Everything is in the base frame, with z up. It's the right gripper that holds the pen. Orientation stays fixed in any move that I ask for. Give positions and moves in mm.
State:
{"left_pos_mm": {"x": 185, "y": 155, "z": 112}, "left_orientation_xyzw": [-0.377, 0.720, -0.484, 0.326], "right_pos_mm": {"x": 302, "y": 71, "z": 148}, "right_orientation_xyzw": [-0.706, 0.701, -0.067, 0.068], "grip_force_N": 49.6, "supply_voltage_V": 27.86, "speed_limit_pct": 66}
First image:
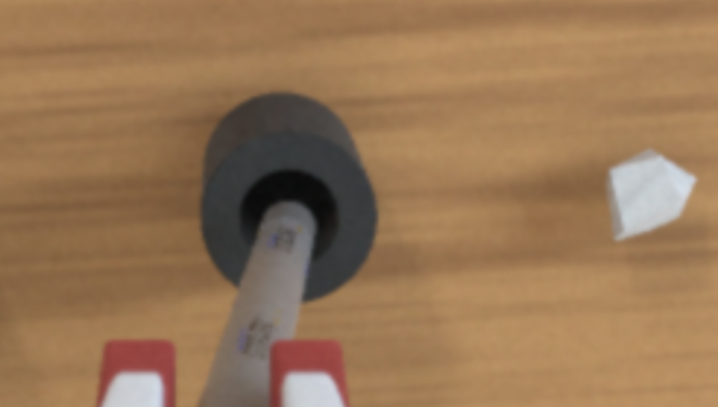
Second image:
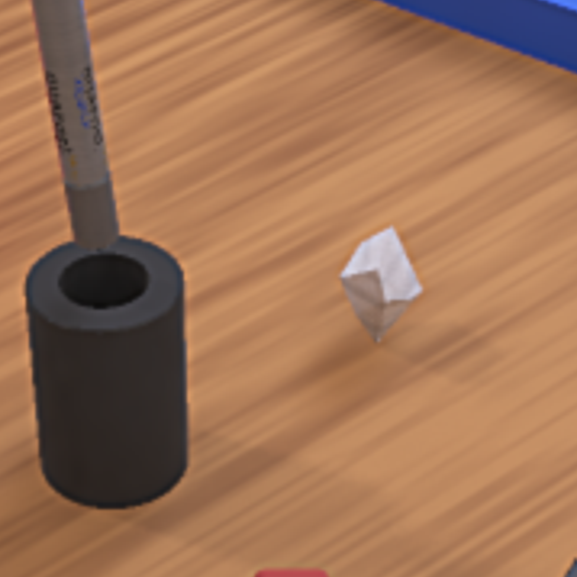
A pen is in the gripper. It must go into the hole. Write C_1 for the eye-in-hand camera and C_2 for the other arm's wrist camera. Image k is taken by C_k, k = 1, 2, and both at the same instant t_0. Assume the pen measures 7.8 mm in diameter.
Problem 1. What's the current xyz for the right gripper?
{"x": 302, "y": 71, "z": 148}
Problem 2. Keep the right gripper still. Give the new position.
{"x": 302, "y": 71, "z": 148}
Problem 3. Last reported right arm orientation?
[-0.706, 0.701, -0.067, 0.068]
